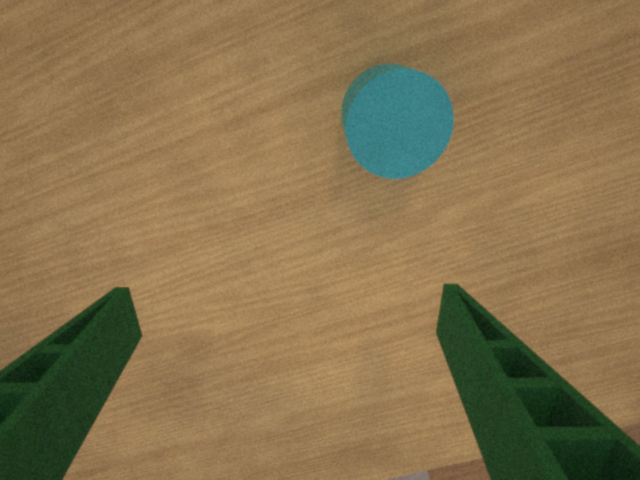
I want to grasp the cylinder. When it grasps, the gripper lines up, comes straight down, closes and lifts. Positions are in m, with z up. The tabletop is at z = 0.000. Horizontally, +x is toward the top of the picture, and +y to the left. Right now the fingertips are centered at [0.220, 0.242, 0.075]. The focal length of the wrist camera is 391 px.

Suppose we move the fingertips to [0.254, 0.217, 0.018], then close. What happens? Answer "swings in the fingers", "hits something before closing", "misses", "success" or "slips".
success
